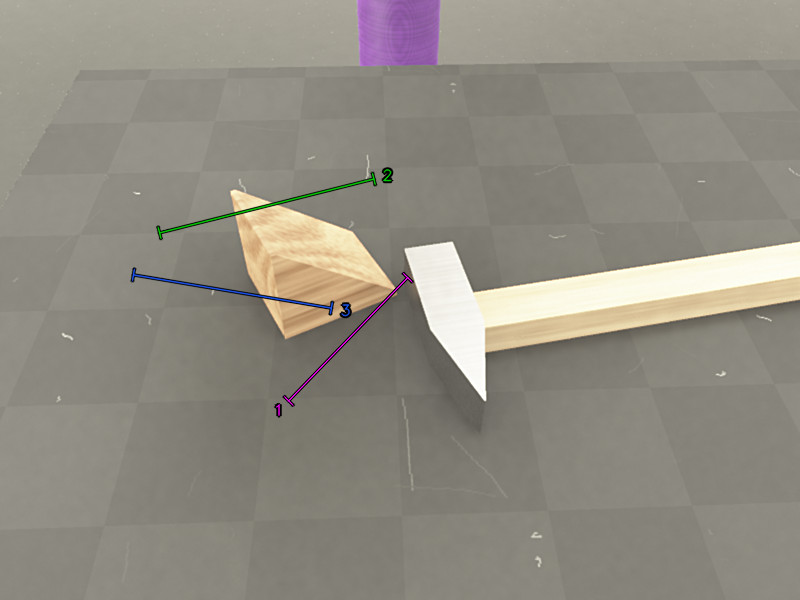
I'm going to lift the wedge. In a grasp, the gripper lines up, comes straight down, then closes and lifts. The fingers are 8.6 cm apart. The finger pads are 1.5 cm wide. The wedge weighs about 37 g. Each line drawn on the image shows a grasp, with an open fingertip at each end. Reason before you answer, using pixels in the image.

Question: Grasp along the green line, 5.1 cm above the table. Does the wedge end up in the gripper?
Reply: Open fingertips: (159, 232) and (373, 178)
Way in: clear.
Between the pads: nothing. They close 0.4 cm short of it.
Answer: No.
